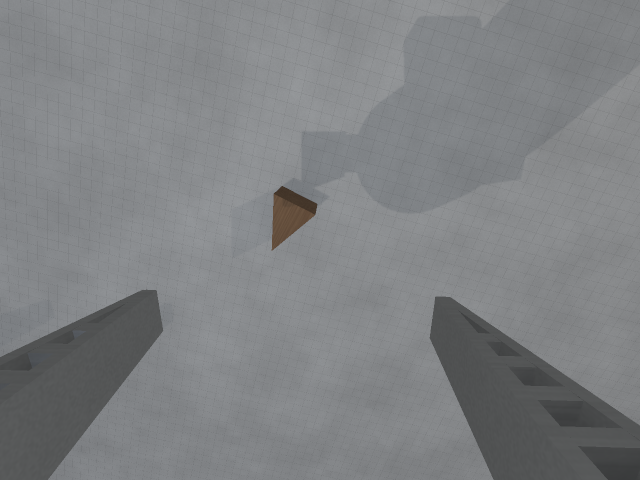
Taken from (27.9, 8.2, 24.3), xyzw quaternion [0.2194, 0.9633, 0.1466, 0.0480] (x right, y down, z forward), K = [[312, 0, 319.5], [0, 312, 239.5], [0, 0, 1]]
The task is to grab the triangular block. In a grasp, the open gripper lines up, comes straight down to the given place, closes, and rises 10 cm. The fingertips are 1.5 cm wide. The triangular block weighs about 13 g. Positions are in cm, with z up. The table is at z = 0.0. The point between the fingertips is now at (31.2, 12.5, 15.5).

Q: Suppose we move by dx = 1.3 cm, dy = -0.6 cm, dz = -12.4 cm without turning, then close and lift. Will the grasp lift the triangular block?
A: Yes
